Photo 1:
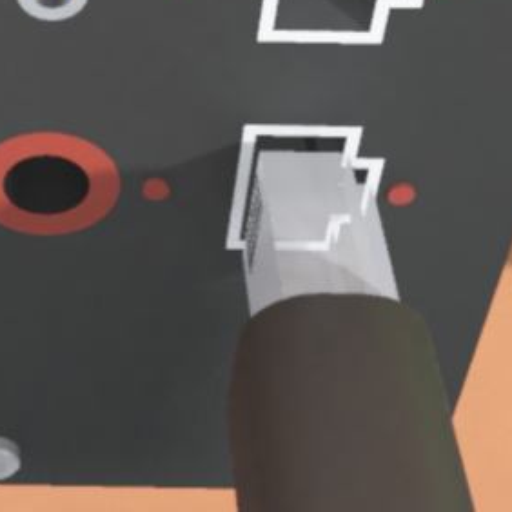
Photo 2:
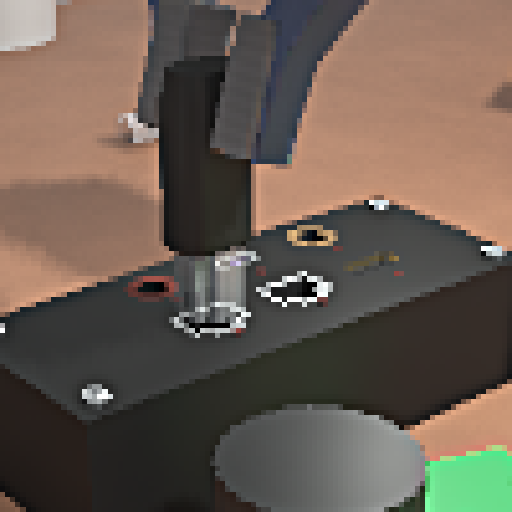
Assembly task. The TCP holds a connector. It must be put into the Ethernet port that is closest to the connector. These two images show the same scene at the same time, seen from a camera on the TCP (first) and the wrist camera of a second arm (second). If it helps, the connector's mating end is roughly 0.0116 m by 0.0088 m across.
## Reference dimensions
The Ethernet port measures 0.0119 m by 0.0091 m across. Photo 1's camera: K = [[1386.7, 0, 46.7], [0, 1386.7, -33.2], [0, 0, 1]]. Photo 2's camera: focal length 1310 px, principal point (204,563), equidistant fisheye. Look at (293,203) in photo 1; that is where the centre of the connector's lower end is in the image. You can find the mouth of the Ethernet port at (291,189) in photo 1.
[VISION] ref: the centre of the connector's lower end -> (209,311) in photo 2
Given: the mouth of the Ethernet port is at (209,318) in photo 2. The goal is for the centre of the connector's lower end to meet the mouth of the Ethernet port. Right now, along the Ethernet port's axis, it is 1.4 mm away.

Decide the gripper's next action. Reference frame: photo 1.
It's lined up and straight, so guide it straight in.

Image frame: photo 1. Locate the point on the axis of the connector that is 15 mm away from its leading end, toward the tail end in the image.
(323,368)

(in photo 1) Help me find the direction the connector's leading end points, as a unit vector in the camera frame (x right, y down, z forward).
[0.01, -0.62, 0.79]

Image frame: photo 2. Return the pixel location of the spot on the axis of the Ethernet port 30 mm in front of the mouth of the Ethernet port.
(207,174)

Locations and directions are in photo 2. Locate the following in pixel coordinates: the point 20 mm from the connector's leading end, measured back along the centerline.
(207,217)

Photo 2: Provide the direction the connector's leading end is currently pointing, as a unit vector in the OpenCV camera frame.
[0.02, 0.80, 0.60]

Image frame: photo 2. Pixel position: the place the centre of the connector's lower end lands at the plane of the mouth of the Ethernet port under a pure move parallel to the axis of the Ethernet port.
(209,318)

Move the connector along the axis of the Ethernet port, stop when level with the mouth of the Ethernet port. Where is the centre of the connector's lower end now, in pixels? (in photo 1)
(291,190)
